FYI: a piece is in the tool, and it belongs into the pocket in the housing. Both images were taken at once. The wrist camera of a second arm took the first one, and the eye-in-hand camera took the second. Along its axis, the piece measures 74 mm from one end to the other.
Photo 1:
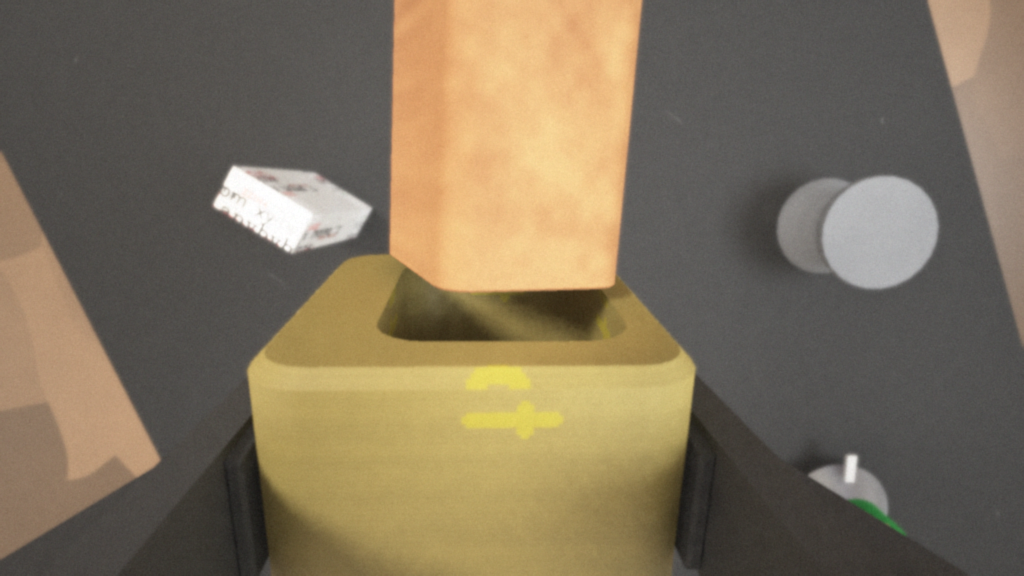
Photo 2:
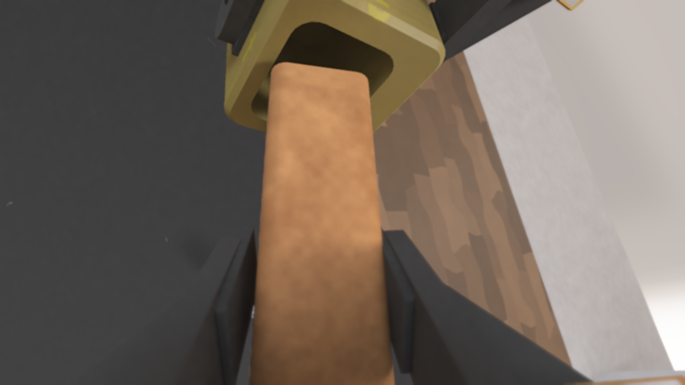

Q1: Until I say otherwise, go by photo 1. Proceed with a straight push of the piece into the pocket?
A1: Not yet. Tilt the piece's tail end 2.4° left and 4.7° to the near side, pivoting on its tip. Roll it 20.1° clockwise, as seen from its tail end. Move the piece 4.4 mm to the near side. Then slide it straight in.
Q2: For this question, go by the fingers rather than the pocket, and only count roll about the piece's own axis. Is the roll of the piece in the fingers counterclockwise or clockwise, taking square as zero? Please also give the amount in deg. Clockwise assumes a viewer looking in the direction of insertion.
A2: Clockwise, 9.6°
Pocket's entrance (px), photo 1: (499,293)
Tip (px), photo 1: (492,268)
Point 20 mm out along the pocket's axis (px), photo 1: (502,100)
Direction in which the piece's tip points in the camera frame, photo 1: [-0.06, 0.98, 0.20]
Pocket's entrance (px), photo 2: (320,88)
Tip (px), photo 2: (313,108)
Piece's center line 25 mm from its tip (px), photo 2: (313,209)
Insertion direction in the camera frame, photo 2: [-0.12, -0.86, 0.50]
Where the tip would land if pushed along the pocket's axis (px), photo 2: (312,102)
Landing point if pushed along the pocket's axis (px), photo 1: (492,282)
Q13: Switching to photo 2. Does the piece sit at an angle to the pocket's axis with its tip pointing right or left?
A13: Right
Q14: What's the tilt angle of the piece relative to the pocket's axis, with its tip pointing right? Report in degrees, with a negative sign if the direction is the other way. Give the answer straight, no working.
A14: 4.7
